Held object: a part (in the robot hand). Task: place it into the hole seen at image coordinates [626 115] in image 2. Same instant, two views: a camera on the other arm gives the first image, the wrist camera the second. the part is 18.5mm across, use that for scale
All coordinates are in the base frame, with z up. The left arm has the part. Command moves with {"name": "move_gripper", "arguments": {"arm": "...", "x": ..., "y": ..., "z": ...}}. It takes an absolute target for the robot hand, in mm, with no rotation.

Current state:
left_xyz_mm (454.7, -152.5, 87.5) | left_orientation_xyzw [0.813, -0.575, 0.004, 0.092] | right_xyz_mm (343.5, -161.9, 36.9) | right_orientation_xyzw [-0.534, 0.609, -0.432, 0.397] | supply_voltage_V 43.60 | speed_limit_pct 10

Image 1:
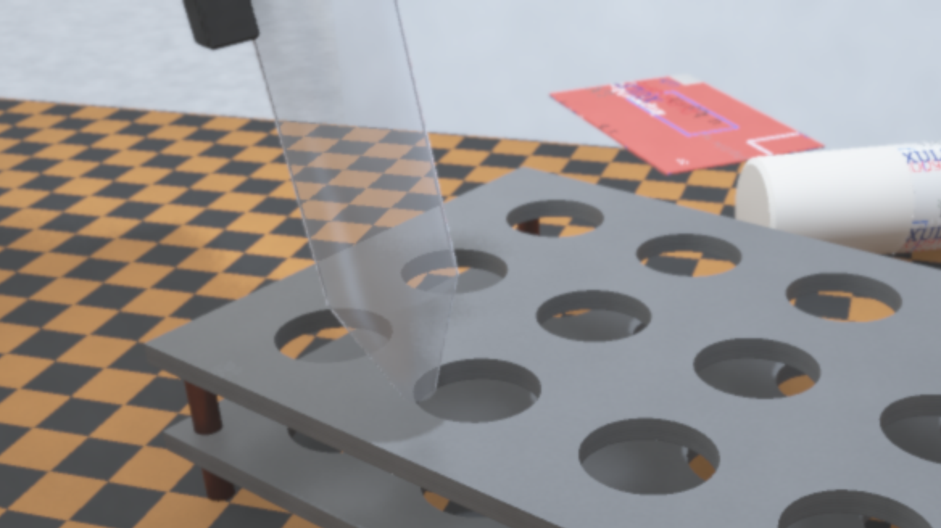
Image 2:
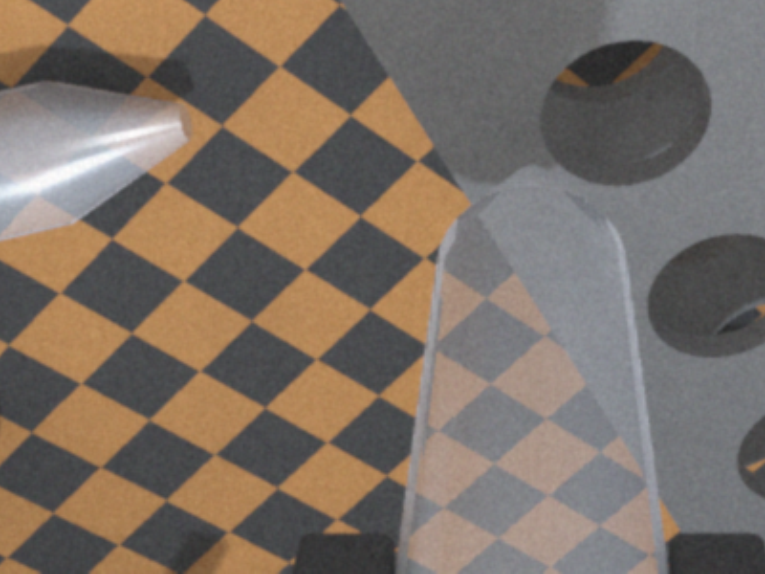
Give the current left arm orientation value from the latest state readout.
[0.813, -0.575, 0.004, 0.092]
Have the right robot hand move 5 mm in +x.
{"name": "move_gripper", "arguments": {"arm": "right", "x": 348.5, "y": -161.9, "z": 36.9}}
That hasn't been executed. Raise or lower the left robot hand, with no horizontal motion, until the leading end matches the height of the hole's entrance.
{"name": "move_gripper", "arguments": {"arm": "left", "x": 454.7, "y": -152.5, "z": 82.8}}
